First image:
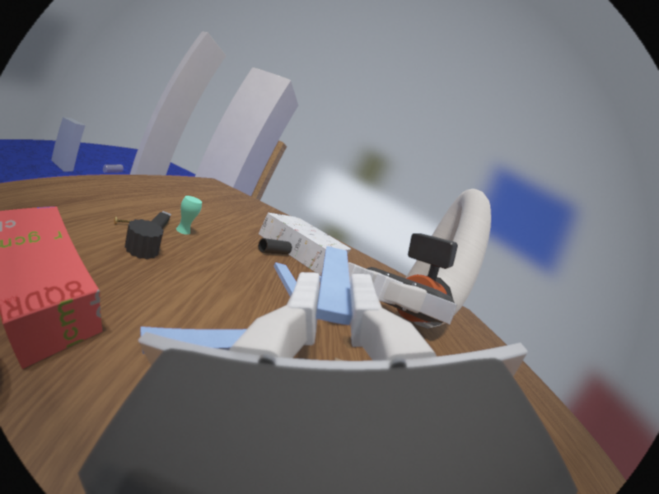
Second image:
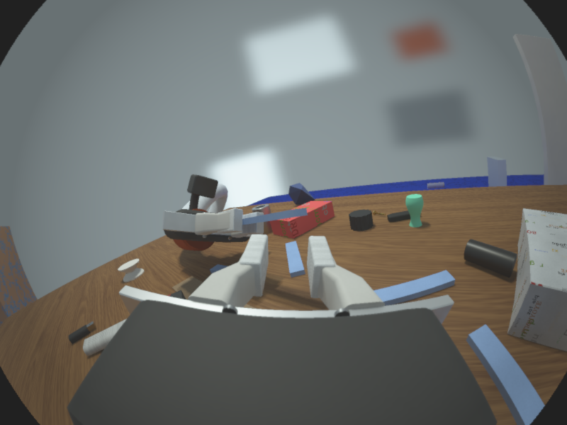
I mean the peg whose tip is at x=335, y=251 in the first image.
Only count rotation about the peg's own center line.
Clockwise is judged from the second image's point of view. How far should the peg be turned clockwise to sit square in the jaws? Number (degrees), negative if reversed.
12
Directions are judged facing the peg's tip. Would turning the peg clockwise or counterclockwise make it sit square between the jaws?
Clockwise
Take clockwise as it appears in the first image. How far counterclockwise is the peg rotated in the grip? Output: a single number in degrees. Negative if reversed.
-12
